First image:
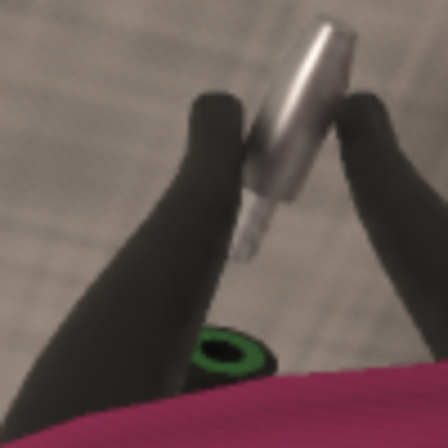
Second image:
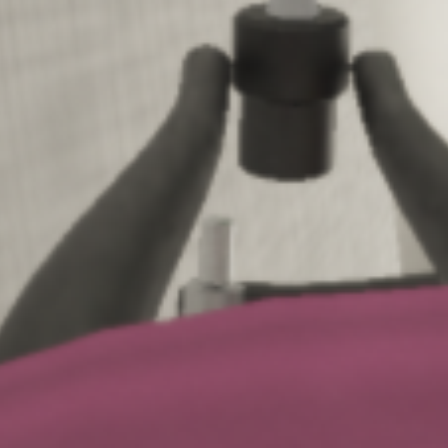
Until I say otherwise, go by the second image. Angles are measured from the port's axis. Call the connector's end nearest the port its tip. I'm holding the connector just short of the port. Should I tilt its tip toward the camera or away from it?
Toward the camera.
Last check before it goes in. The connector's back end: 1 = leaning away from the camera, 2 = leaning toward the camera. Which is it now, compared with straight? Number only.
2
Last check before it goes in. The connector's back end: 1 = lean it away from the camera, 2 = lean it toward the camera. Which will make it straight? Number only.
1
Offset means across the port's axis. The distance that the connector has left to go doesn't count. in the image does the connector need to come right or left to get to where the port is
right
